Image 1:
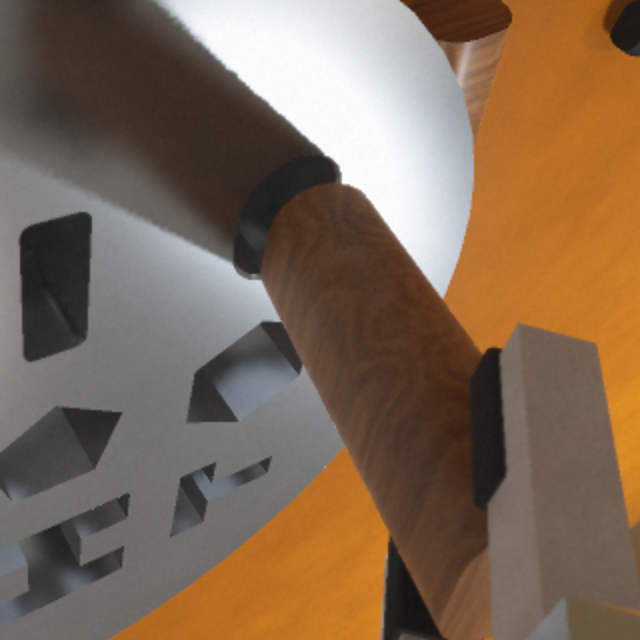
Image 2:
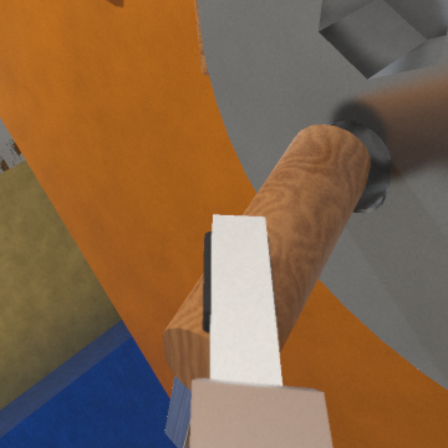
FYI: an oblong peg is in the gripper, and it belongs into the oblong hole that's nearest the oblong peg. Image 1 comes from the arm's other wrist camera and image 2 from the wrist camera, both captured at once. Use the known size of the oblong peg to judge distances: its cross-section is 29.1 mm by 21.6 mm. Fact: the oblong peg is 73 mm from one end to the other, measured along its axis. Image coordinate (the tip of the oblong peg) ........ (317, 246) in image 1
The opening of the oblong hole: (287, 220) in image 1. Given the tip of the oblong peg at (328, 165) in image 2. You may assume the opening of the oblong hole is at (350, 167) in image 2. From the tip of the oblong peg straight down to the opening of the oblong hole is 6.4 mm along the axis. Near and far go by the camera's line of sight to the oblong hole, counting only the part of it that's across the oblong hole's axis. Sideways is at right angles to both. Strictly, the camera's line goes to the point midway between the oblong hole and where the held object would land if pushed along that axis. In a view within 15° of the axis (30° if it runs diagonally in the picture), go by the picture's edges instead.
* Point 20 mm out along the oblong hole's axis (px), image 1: (348, 289)
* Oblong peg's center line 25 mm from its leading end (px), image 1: (370, 334)
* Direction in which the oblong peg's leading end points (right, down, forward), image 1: [-0.33, -0.61, 0.72]
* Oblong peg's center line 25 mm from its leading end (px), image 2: (294, 223)
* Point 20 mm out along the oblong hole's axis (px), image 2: (308, 200)
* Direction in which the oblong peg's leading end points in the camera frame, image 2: [0.58, -0.62, 0.54]
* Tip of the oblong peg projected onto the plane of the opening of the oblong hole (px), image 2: (341, 156)
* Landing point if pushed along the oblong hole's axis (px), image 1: (298, 225)
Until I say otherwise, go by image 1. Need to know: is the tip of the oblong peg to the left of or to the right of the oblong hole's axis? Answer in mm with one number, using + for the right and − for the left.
0.9
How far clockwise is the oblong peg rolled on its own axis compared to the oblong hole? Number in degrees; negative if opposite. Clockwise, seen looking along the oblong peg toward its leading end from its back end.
3
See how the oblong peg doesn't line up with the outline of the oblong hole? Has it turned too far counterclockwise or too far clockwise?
clockwise
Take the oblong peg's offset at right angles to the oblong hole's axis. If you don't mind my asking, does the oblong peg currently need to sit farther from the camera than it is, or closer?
closer
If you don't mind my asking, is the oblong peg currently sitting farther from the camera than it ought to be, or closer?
farther
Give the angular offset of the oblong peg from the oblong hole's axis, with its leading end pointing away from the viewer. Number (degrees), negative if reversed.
14
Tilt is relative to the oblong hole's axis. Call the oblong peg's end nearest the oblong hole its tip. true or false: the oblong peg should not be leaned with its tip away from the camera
true
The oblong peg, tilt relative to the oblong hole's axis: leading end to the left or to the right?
Right
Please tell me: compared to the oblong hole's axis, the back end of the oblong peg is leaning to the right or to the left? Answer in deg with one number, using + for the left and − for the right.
7
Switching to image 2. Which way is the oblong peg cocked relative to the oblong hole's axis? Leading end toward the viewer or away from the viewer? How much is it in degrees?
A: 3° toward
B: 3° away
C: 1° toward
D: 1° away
B
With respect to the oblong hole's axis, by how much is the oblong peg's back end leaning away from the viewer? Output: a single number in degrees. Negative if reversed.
-3
